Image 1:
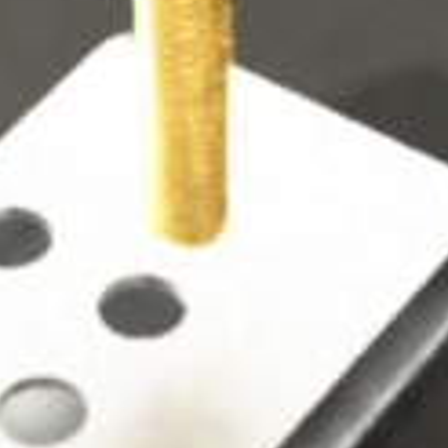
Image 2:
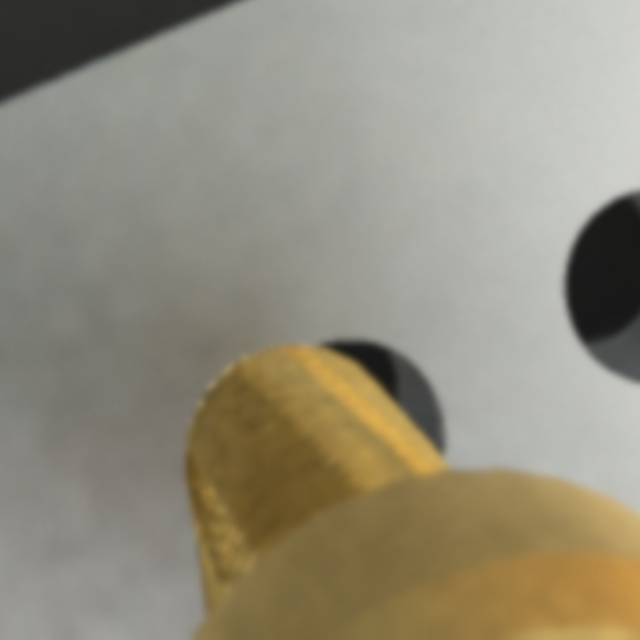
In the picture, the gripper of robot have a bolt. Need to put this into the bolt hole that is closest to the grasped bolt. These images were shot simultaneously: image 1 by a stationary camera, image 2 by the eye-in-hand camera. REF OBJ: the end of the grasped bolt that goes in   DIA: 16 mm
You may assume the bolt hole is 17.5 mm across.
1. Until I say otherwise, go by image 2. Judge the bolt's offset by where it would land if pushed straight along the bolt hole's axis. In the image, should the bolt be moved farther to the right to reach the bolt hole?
Yes

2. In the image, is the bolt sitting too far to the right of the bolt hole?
No

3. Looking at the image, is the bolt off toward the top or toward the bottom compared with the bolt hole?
It's off toward the top of the image.

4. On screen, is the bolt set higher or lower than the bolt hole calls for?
higher

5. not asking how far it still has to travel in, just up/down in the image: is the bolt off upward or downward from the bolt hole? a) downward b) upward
b
